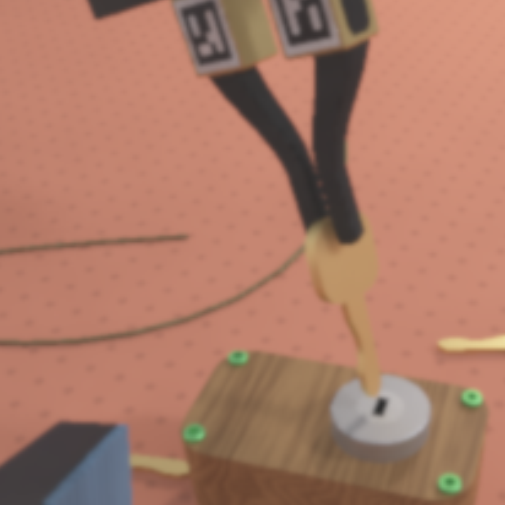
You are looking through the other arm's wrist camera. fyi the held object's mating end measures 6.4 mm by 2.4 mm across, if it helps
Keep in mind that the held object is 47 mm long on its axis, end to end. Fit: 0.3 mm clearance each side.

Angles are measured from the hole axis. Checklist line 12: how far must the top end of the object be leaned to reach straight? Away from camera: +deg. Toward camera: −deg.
-18°

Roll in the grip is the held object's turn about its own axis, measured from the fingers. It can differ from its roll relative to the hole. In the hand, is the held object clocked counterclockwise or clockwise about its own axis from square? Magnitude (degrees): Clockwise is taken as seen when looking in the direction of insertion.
Hard to tell from this view: probably between 7 degrees clockwise and 27 degrees counterclockwise. A closer look or another angle would help.

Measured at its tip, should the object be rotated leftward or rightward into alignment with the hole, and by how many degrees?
Leftward, 11°

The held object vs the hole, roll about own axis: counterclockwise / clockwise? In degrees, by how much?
Unclear from this view: probably between 41 degrees clockwise and 7 degrees clockwise. A closer look or another angle would help.
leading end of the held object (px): (372, 395)
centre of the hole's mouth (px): (380, 406)
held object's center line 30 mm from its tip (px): (349, 285)
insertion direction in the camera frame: [0.02, 0.71, 0.71]
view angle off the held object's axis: 66 degrees
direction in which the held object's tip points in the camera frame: [0.21, 0.88, 0.43]
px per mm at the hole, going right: 3.8
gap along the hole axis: 3.6 mm
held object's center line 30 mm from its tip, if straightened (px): (373, 301)
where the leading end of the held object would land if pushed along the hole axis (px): (372, 405)
